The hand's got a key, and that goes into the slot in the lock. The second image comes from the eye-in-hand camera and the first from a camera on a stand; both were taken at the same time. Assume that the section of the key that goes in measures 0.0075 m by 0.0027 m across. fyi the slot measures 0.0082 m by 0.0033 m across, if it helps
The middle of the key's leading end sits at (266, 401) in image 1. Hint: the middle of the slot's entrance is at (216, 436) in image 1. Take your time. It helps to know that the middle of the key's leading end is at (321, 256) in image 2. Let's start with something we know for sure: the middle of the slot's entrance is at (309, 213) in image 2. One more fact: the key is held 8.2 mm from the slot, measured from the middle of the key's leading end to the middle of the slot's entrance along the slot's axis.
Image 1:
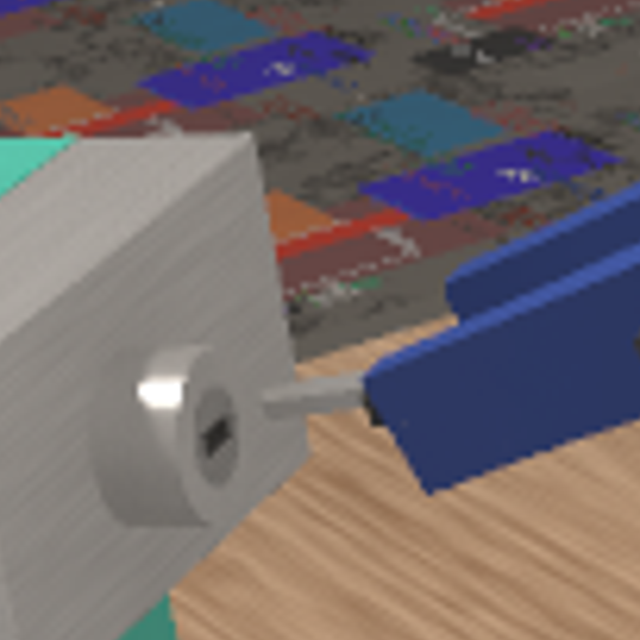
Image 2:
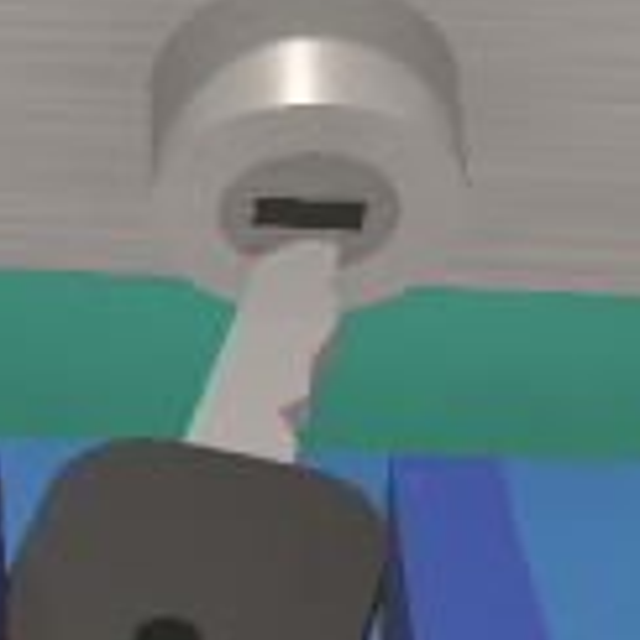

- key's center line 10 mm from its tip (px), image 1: (319, 393)
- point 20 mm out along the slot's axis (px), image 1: (352, 435)
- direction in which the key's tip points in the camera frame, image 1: [-0.73, -0.01, 0.69]
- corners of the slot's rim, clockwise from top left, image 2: (255, 196), (367, 201), (361, 230), (252, 225)
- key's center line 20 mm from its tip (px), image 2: (253, 437)
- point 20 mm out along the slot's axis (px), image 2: (318, 433)
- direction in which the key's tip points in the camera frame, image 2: [0.26, -0.57, 0.78]
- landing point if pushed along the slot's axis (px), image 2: (317, 170)
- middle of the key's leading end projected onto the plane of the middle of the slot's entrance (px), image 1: (210, 401)

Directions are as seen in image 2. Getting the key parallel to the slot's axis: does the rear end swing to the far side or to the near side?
far side

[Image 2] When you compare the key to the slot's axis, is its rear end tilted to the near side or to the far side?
near side

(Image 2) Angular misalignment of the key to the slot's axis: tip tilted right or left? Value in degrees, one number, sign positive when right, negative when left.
14

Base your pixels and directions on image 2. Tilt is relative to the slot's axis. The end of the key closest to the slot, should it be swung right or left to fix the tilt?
It should be swung left.

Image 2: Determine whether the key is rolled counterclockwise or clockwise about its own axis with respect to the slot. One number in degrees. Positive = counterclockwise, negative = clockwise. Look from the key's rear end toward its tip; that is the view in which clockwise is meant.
4

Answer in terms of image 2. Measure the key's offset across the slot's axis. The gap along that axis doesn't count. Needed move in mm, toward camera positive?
-4.8 mm

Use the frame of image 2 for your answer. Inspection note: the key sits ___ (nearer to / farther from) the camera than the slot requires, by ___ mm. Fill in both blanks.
Nearer to, 4.8 mm
